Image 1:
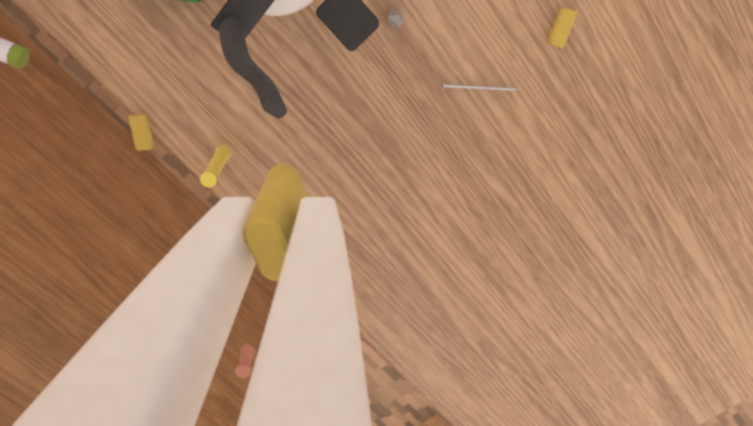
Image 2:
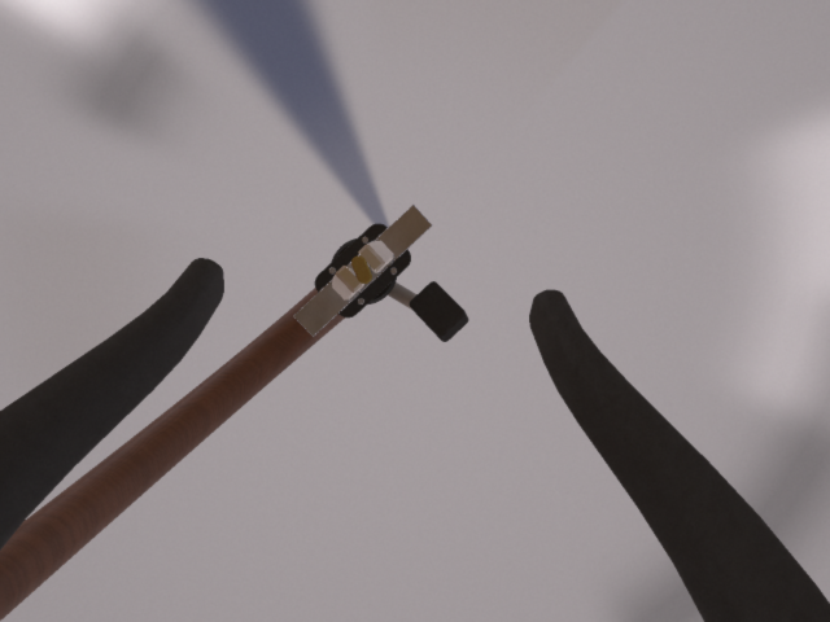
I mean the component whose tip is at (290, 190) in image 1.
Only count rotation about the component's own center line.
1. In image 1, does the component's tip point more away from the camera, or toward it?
Away

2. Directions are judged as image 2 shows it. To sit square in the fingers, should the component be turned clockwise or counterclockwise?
Counterclockwise

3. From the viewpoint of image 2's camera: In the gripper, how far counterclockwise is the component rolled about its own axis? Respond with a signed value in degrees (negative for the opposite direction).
-19.4

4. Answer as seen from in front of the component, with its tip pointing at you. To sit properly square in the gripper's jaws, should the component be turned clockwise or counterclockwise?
Counterclockwise

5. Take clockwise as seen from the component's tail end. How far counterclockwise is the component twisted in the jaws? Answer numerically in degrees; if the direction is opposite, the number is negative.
19.4
